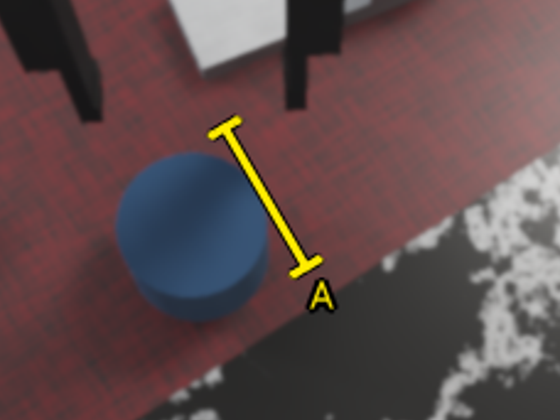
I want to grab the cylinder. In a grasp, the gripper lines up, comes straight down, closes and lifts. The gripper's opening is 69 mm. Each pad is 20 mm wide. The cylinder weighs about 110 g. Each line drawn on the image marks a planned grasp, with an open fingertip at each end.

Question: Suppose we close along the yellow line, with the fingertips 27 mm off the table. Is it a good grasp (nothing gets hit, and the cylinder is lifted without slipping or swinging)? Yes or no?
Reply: No
